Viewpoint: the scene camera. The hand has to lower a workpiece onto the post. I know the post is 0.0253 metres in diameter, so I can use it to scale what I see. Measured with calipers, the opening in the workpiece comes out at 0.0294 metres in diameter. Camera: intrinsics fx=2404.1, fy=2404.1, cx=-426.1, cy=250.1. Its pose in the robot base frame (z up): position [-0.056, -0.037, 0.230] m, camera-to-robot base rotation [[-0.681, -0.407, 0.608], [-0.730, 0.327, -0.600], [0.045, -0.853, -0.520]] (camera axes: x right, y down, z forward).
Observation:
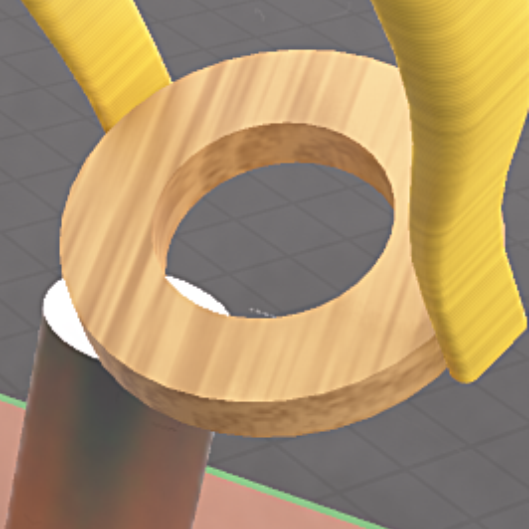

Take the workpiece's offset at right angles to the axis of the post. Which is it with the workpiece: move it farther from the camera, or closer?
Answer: Move it farther from the camera, 5.2 mm.
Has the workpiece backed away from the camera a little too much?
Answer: No
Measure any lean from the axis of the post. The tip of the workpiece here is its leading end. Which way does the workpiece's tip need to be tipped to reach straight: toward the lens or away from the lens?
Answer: Toward the lens, by 29°.
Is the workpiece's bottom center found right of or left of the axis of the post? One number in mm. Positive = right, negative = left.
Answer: 16.0
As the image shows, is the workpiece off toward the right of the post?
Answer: Yes
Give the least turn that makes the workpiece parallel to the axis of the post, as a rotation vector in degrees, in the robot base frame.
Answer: [33, -2, 0]
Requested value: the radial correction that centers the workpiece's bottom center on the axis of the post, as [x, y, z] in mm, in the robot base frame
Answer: [16.5, 3.0, 0.0]
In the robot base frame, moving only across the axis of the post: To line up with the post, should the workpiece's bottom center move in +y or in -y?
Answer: +y
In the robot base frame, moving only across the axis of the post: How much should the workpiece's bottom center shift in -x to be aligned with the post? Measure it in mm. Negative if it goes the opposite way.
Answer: -16.5
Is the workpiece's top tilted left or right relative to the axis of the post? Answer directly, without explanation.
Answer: Left
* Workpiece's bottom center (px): (282, 257)
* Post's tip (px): (139, 318)
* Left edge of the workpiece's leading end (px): (79, 247)
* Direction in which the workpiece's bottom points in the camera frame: [0.38, 0.55, 0.74]
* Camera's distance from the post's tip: 32.9 cm
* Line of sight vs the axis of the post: 59°
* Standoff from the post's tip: 16.4 mm
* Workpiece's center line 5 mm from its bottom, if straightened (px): (290, 223)
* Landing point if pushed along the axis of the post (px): (257, 364)
